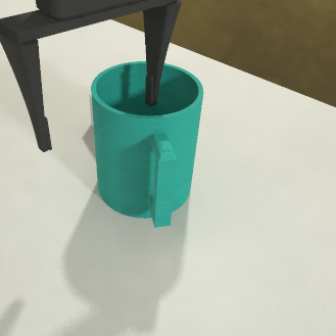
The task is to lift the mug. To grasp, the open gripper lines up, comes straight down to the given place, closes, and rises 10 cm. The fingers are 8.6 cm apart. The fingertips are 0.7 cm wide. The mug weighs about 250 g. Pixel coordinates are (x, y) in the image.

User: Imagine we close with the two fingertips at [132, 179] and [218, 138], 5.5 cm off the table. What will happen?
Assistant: It's held firmly, and lifts cleanly.
